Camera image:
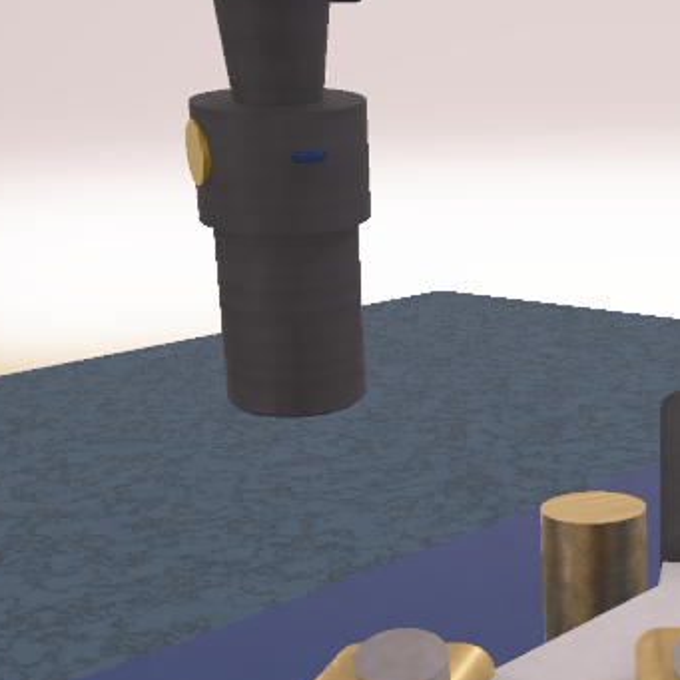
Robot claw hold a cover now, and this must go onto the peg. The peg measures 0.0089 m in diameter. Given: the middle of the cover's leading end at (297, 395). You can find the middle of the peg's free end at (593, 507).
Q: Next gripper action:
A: Tilt the cover's back end 6° away from the camera, pivoting on its bottom. Shift the cover 25.6 mm right and 22.7 mm towards the camera. Then slide it straight on.
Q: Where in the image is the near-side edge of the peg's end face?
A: (599, 523)
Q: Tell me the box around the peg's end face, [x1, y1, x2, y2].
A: [540, 491, 645, 523]
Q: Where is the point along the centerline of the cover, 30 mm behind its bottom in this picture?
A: (276, 69)
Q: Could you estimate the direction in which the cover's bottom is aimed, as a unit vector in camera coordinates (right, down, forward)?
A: [-0.02, 0.91, 0.40]
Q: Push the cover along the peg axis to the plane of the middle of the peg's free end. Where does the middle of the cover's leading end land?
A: (302, 451)
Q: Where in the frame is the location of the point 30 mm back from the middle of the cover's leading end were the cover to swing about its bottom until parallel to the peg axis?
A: (270, 66)
